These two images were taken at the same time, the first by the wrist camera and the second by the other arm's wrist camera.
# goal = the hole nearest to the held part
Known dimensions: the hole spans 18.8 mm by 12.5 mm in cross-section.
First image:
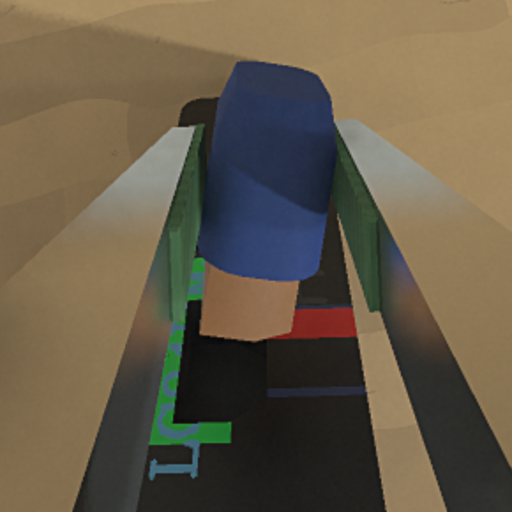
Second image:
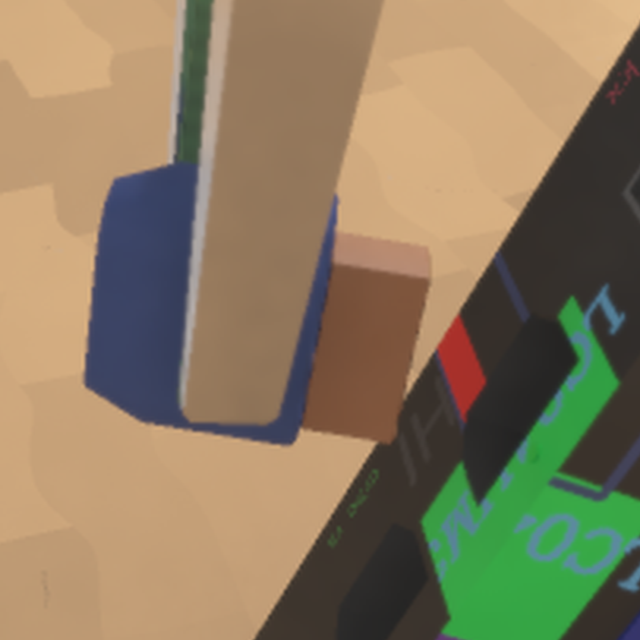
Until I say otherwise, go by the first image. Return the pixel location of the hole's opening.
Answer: (223,354)
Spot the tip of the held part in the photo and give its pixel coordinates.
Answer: (244,298)
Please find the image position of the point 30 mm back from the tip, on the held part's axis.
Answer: (279,83)
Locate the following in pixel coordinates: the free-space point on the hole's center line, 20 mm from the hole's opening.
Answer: (216,243)
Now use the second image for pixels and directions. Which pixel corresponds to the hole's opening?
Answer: (511,399)
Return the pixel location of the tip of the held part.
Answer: (411,335)
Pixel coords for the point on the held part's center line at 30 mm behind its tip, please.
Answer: (106,285)
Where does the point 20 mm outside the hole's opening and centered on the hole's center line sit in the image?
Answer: (334,335)
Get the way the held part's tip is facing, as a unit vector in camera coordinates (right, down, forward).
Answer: [0.99, 0.16, 0.03]
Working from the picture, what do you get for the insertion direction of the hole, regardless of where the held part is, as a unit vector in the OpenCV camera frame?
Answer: [0.89, 0.28, 0.35]
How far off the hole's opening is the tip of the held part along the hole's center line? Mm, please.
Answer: 11.4 mm
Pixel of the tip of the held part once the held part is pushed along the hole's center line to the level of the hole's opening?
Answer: (509,371)
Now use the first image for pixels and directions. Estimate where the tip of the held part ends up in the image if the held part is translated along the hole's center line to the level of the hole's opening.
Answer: (247,361)
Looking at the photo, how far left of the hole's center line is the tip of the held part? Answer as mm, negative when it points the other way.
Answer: -3.4
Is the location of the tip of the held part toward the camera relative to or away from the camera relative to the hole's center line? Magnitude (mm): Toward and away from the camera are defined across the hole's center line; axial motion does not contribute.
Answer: toward, 1.3 mm
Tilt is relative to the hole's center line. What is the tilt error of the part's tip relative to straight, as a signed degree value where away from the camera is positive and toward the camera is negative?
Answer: -17°
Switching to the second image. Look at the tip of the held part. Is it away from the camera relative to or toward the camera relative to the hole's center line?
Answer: away
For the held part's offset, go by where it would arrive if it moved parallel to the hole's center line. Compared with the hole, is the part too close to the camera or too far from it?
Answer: Too far
